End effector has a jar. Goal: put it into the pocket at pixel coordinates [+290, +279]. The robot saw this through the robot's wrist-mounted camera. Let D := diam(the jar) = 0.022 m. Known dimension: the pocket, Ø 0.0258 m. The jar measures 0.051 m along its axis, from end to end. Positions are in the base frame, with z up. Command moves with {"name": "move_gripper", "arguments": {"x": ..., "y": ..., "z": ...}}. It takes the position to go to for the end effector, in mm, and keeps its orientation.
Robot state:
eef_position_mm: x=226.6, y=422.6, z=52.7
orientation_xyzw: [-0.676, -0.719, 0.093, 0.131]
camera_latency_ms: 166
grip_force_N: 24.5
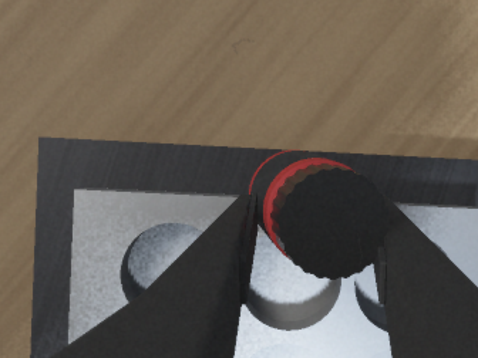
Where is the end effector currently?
x=226.6, y=422.6, z=52.7
